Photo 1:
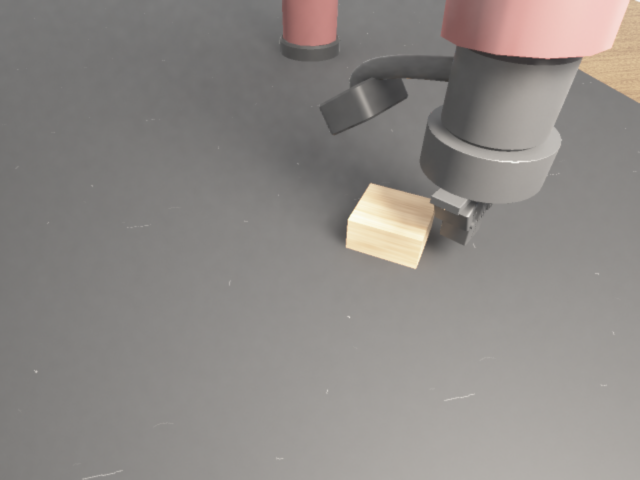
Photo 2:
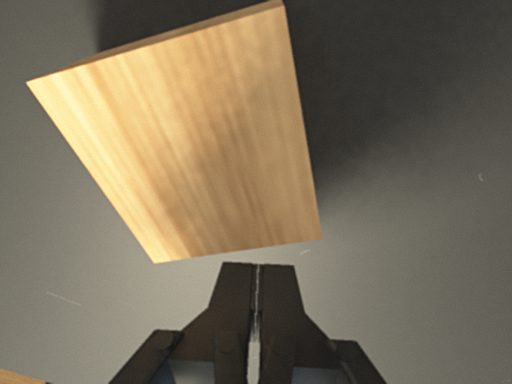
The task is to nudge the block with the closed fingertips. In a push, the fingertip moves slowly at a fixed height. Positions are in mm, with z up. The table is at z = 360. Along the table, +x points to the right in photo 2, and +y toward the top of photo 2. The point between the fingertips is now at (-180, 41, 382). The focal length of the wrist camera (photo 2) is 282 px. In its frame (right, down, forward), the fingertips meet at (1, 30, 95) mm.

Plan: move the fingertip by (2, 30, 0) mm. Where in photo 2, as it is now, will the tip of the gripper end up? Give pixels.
(263, 214)

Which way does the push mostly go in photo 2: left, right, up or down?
up

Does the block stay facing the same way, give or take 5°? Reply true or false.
false
